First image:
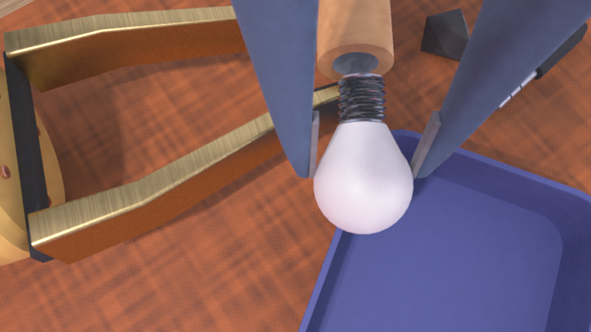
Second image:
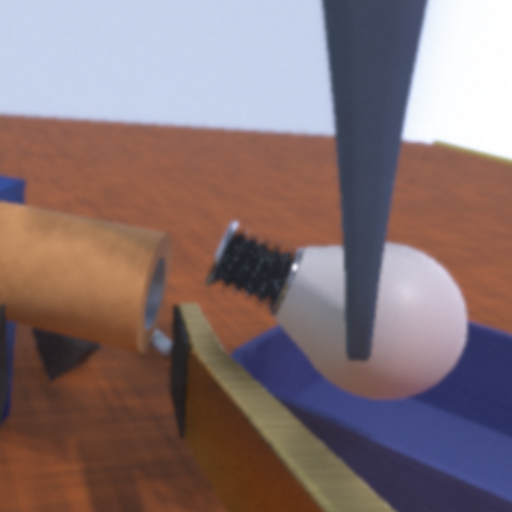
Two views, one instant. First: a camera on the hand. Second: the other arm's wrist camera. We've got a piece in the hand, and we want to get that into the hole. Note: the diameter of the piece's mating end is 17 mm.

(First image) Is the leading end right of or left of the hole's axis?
right
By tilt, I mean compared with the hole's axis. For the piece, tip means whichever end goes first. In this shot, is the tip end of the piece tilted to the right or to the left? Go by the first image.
It's tilted to the right.
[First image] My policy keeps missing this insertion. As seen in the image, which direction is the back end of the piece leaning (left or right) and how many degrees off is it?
Left, 2 degrees
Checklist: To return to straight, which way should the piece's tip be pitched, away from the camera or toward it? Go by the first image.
The tip should be pitched 12° away from the camera.
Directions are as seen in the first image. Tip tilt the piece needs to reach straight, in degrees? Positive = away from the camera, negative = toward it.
+12°
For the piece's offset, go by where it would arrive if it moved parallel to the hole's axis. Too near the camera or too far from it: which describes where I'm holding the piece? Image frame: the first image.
Too near the camera.
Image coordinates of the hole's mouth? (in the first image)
[355, 64]
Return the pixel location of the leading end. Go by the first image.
[361, 78]
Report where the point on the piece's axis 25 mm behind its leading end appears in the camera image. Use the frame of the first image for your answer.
[362, 148]
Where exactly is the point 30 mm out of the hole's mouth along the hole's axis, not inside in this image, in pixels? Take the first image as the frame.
[358, 136]
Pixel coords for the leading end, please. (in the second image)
[218, 253]
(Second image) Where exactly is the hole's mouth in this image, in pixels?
[155, 293]
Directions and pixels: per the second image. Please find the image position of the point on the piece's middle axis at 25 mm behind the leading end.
[323, 297]
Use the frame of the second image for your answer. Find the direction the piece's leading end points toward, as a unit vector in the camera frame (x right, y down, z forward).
[-0.90, -0.40, 0.20]
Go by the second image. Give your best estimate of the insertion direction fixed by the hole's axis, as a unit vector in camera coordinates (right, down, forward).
[-0.94, -0.20, 0.28]
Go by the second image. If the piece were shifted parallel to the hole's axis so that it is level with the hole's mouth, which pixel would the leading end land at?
[162, 242]
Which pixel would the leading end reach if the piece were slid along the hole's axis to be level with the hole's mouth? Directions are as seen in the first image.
[360, 46]
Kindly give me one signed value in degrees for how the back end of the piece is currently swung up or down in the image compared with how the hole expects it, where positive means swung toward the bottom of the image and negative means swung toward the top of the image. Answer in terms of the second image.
+12°
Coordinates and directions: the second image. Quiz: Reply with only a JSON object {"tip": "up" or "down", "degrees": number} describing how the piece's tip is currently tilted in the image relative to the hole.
{"tip": "up", "degrees": 12}
